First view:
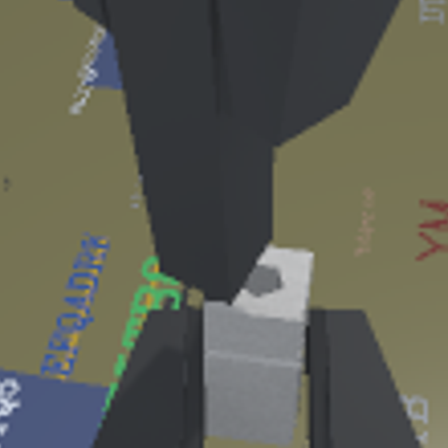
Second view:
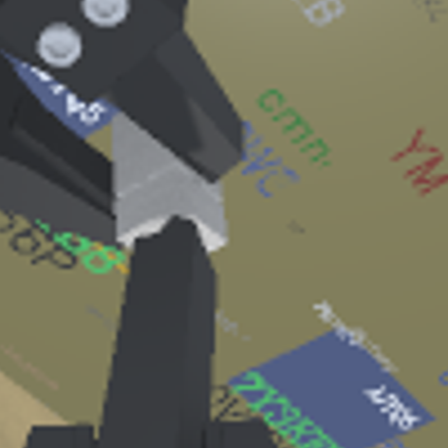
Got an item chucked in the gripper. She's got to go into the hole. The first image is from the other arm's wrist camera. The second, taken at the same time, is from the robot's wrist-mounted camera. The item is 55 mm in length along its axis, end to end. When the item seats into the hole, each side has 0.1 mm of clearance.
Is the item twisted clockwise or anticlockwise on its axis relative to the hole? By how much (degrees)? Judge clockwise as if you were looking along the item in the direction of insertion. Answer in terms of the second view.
19° clockwise
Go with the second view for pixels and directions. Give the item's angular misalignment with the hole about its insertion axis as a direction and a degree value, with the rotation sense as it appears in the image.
clockwise 19 deg
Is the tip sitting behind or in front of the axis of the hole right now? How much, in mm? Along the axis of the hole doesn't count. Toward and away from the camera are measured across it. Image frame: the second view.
5.4 mm in front
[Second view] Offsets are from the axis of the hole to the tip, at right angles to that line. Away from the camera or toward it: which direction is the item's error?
Toward the camera.
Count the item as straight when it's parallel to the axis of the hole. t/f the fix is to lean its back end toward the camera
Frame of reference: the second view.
false
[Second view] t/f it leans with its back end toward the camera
true
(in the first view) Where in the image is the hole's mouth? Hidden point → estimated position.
(260, 279)
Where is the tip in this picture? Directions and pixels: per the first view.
(219, 283)
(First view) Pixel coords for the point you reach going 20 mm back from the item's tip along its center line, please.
(209, 172)
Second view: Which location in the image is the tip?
(179, 229)
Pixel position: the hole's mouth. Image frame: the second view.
(172, 240)
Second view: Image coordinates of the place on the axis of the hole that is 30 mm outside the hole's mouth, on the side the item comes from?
(187, 433)
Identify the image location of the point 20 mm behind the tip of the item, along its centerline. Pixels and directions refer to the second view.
(167, 336)
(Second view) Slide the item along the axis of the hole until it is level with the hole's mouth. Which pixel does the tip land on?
(178, 215)
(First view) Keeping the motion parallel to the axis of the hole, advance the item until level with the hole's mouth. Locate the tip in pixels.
(219, 298)
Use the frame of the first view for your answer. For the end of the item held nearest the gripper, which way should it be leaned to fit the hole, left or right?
right
